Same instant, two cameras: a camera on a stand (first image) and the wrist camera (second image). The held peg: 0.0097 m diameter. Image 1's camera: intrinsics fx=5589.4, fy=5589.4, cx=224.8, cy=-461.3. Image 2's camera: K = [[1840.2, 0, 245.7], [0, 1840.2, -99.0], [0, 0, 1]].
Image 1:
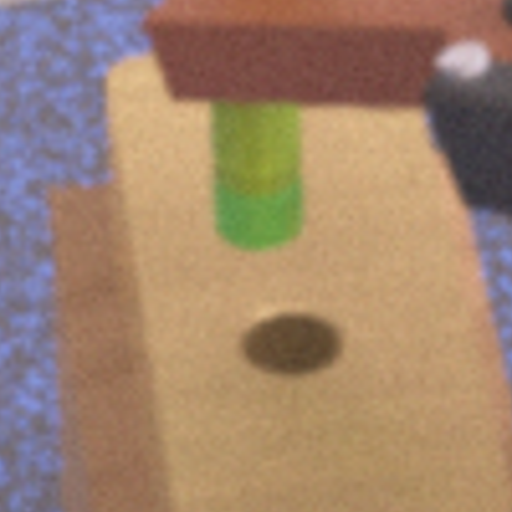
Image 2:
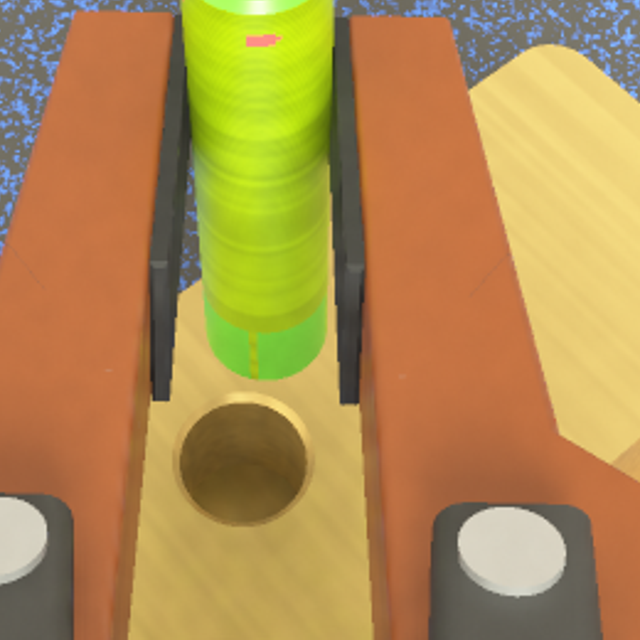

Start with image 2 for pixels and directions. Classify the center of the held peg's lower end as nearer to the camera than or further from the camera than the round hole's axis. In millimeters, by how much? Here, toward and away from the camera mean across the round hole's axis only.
5 mm further

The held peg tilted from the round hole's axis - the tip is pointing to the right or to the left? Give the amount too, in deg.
1° right
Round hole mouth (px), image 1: [292, 339]
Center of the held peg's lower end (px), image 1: [259, 225]
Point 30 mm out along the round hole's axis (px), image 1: [287, 118]
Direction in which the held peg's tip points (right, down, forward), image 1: [0.03, 0.84, 0.54]
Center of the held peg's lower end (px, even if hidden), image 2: [266, 329]
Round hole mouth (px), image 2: [243, 457]
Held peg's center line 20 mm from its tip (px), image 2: [262, 189]
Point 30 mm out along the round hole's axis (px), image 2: [240, 268]
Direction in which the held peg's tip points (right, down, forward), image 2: [0.02, 0.67, 0.74]
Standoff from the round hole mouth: 12 mm
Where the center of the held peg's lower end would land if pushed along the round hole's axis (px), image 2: [266, 400]
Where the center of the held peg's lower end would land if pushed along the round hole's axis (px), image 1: [261, 313]
